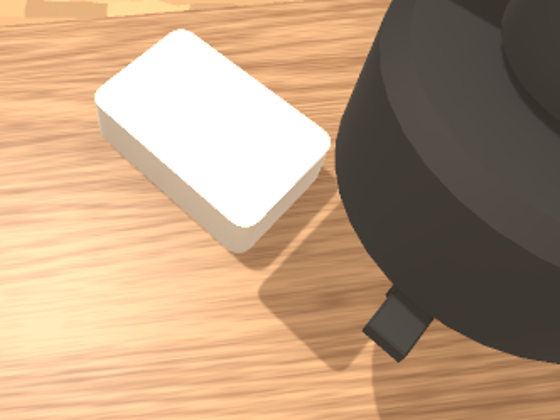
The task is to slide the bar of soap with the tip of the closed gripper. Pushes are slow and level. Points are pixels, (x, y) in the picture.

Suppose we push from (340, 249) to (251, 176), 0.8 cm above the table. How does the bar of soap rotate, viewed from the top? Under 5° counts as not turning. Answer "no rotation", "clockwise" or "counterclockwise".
no rotation
